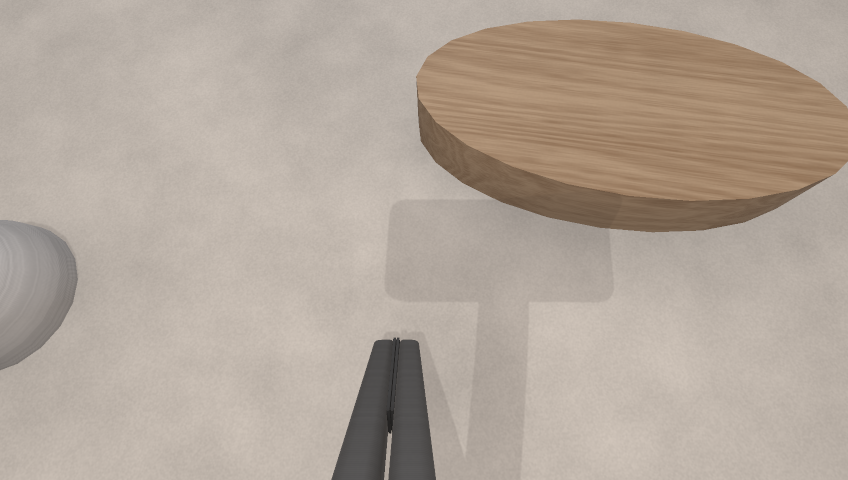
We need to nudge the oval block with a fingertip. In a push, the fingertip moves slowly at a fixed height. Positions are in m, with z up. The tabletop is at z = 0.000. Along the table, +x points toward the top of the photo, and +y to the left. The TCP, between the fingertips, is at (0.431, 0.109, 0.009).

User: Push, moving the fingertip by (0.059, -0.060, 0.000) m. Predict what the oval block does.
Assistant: It slides along with almost no turn.

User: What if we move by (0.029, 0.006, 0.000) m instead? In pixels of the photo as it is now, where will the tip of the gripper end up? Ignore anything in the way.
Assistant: (378, 251)

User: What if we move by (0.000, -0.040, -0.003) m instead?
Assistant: (538, 349)
